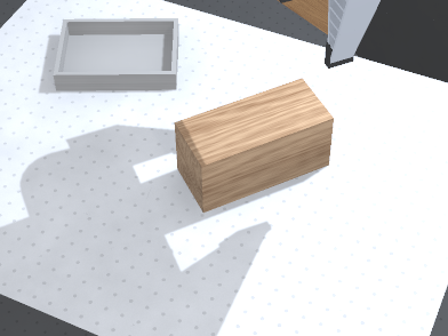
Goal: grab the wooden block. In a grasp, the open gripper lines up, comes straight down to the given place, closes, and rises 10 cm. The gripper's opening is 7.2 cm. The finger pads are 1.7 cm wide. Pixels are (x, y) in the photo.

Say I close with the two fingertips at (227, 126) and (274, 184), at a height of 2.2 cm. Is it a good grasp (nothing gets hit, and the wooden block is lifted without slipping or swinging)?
Yes
